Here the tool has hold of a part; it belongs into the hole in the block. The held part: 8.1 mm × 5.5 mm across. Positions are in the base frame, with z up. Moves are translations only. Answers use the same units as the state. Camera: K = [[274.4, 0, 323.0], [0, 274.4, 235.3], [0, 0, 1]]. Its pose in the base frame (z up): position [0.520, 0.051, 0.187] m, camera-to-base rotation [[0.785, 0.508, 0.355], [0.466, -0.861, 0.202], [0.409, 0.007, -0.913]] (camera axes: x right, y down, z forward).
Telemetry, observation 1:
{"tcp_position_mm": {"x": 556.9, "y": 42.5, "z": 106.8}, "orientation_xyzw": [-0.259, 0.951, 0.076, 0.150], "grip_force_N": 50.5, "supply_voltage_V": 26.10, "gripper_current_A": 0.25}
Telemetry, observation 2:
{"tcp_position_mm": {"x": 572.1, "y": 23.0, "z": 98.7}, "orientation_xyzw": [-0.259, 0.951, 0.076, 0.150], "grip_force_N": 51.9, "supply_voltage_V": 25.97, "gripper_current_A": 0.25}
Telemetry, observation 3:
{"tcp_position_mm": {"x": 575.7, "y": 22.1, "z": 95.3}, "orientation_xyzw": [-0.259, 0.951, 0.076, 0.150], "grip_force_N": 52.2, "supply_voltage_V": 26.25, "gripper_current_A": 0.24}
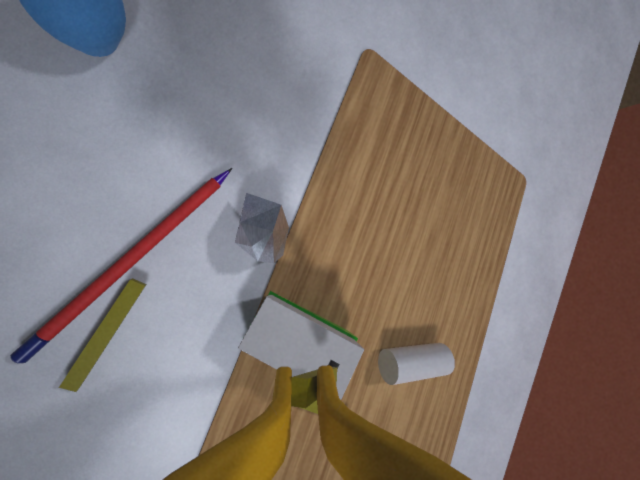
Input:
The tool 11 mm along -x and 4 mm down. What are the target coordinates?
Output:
{"x": 564.7, "y": 22.1, "z": 91.3}
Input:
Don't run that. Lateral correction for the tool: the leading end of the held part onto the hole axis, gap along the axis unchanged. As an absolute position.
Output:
{"x": 577.6, "y": 22.3, "z": 96.0}
